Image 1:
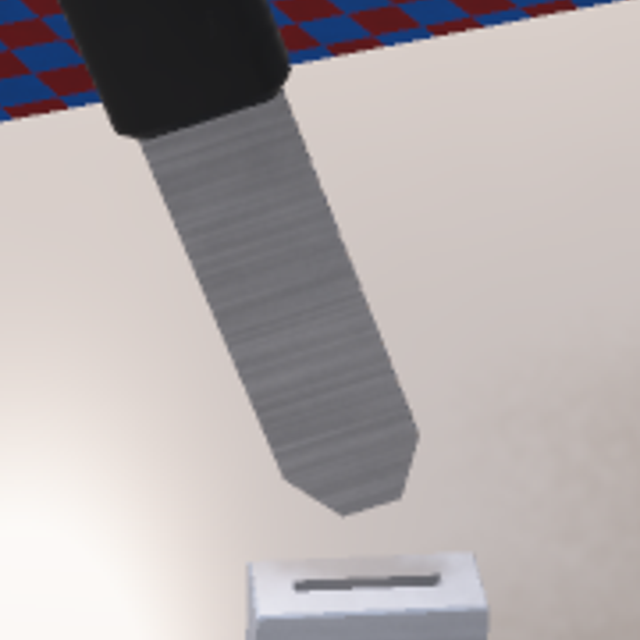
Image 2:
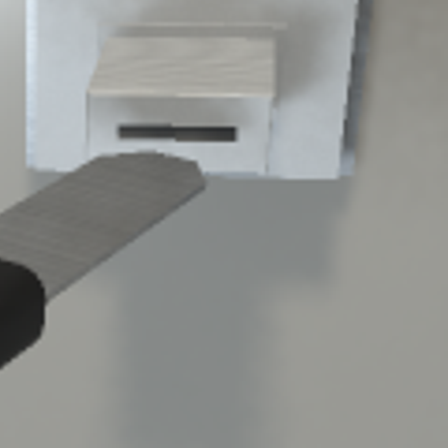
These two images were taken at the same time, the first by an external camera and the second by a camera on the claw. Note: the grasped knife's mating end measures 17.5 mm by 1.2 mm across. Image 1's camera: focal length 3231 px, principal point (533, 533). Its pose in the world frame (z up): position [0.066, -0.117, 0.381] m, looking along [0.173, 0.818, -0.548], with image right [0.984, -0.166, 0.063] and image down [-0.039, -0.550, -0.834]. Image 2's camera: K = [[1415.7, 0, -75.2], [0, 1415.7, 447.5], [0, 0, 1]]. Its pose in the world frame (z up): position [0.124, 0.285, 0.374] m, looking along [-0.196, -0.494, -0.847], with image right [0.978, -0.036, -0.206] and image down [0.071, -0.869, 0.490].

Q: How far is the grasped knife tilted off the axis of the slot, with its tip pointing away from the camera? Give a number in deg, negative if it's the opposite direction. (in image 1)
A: 2
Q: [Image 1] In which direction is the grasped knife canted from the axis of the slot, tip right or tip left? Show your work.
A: Tip at (372, 506)
50 mm back along its center line: (232, 168)
If it were straight, that would be at (387, 143)
The difference has a component of 153.9 px left
At about 8.7 px/mm, that's 153.9 / 8.7 = 17.7 mm
Its rear end leans asin(17.7 / 50) = 21° that way, so its tip points right
=> right
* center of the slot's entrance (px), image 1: (367, 583)
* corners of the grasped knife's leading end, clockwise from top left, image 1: (342, 514), (401, 496), (401, 498), (343, 517)
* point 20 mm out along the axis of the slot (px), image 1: (373, 448)
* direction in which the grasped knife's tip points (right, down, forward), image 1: [0.29, 0.78, 0.56]
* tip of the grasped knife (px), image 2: (173, 157)
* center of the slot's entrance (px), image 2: (176, 133)
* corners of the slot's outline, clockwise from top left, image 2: (117, 124), (237, 127), (236, 142), (117, 139)
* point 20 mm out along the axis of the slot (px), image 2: (169, 174)
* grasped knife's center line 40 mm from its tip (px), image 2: (47, 239)
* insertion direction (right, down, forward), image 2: [0.21, -0.49, 0.85]
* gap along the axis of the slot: 11.6 mm
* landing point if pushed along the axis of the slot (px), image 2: (177, 134)
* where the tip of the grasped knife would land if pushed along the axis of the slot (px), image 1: (368, 584)
